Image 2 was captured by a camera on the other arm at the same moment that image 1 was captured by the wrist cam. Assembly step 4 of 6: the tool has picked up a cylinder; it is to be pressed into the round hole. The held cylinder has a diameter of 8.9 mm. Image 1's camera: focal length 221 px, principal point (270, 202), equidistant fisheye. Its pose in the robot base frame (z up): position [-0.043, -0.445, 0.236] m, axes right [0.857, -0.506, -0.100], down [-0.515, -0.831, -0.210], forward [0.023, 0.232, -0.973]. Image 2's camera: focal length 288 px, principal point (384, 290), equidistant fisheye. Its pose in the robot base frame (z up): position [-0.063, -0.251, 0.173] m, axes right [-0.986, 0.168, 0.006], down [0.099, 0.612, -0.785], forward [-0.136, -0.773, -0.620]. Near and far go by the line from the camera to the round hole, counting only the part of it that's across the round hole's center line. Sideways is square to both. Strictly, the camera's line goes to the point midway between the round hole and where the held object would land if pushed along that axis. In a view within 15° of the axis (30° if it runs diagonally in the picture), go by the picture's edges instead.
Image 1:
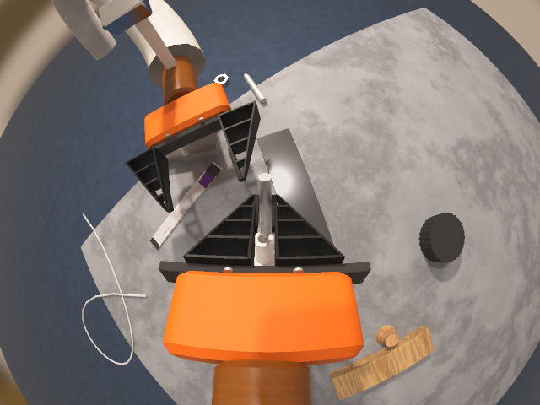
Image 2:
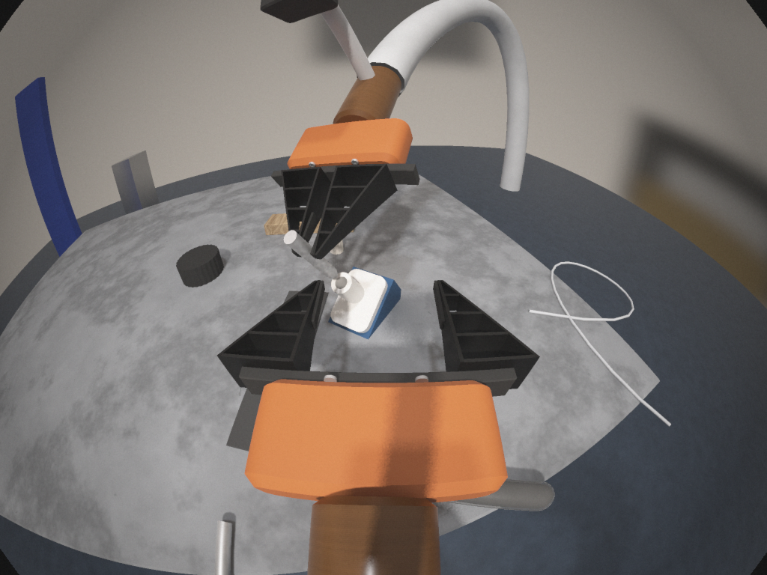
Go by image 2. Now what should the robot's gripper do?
Move the cylinder 1.2 mm down in the image and 3.4 mm closer to the camera. Then guide it straight in.
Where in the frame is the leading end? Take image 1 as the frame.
(266, 235)
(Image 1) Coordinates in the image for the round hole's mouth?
(263, 238)
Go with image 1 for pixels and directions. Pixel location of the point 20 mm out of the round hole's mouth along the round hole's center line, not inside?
(262, 223)
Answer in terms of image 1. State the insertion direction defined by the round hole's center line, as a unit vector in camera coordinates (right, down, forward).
[0.00, 0.75, 0.66]
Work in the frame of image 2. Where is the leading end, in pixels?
(334, 275)
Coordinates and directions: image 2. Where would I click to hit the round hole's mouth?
(341, 282)
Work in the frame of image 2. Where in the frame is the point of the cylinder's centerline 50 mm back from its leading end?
(298, 244)
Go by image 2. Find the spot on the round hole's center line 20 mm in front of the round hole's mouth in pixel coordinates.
(329, 273)
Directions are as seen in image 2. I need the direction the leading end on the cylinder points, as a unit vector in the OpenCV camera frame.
[0.28, 0.32, 0.91]
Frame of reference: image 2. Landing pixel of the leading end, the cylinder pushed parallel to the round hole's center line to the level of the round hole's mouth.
(339, 279)
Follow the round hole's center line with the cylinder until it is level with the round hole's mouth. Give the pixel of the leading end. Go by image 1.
(266, 241)
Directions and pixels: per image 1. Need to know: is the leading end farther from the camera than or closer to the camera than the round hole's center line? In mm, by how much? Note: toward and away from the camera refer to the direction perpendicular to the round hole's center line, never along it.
Closer, 2.6 mm
